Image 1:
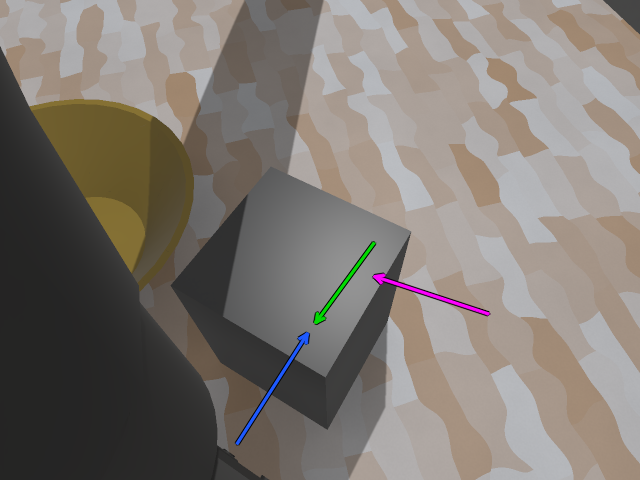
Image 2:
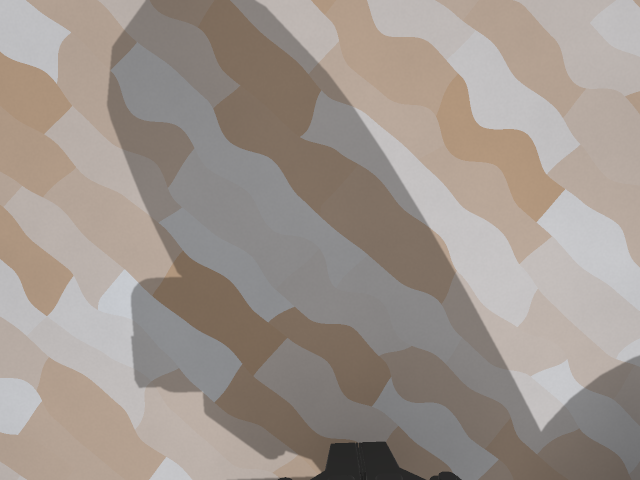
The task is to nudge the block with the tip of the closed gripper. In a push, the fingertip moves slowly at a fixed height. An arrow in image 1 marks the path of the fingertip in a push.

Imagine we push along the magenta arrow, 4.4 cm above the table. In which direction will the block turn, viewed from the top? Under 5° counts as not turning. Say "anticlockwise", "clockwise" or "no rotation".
anticlockwise
